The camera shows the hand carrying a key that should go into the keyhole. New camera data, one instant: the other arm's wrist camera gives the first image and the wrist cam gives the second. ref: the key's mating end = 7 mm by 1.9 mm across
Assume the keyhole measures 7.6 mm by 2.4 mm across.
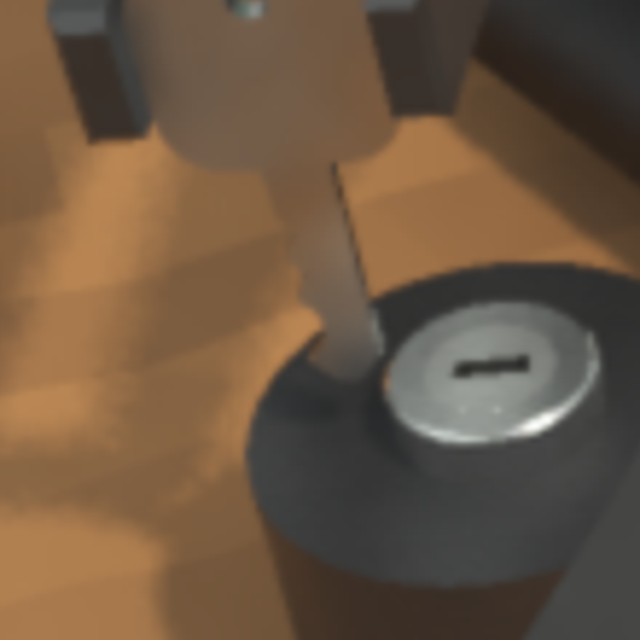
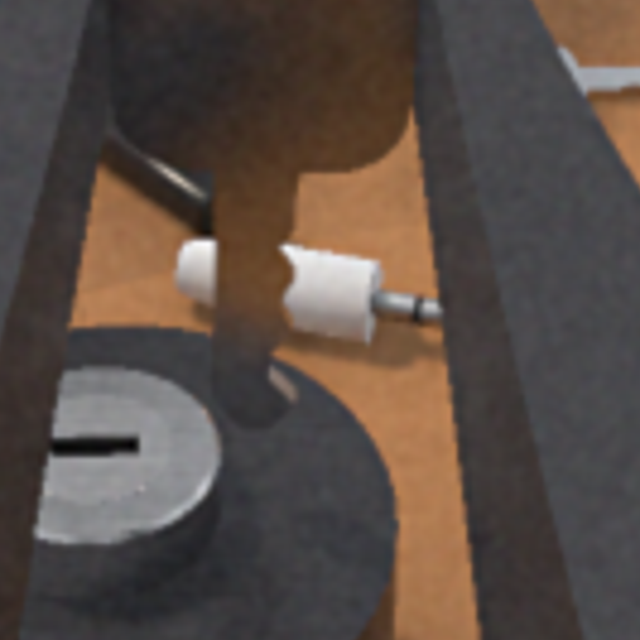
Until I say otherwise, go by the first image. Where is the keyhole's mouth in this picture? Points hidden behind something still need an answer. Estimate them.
[490, 367]
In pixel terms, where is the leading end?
[351, 375]
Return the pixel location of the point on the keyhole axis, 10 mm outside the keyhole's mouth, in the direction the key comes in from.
[474, 289]
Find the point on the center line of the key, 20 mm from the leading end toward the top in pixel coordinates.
[308, 212]
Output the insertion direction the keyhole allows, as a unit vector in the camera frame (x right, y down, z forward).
[0.05, 0.77, 0.64]
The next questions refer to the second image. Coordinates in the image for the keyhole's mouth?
[95, 446]
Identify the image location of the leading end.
[254, 422]
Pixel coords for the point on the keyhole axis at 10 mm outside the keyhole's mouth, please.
[90, 350]
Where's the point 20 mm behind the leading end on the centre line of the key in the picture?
[258, 227]
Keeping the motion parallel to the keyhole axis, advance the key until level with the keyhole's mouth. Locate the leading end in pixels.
[254, 436]
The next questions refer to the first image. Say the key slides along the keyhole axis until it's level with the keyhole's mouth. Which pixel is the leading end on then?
[354, 386]
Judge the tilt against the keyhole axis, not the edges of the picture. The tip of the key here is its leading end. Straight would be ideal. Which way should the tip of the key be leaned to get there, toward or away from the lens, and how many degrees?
Away from the lens, 1.9°
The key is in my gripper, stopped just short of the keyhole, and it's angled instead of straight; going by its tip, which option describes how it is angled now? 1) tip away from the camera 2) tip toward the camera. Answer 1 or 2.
2
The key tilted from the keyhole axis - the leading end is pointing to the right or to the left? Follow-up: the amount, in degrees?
0.8 degrees right
